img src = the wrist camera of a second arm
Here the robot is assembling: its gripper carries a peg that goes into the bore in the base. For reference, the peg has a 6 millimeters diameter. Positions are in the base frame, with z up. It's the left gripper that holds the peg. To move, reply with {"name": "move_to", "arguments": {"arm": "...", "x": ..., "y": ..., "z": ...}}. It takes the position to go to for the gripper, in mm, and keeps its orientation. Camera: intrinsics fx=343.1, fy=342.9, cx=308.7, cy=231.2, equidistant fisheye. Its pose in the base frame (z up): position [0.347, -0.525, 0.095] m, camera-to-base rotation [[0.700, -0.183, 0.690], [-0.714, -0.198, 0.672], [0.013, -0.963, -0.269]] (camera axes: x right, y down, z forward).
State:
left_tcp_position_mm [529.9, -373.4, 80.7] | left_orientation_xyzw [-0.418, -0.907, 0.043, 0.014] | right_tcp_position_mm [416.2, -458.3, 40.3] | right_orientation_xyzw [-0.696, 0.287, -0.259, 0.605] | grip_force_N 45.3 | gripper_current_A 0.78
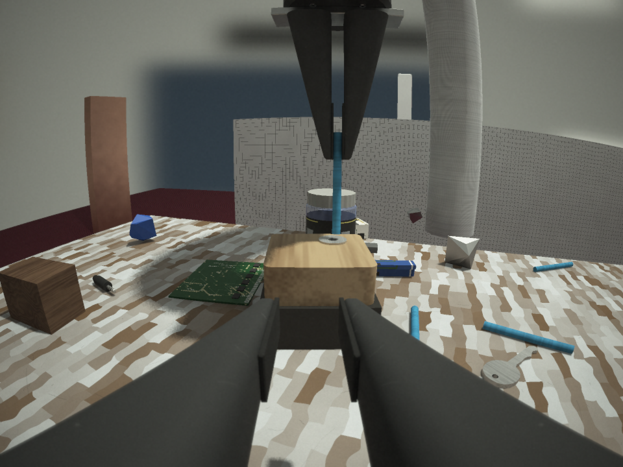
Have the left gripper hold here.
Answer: {"name": "move_to", "arguments": {"arm": "left", "x": 529.9, "y": -373.4, "z": 80.7}}
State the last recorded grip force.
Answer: 45.3 N
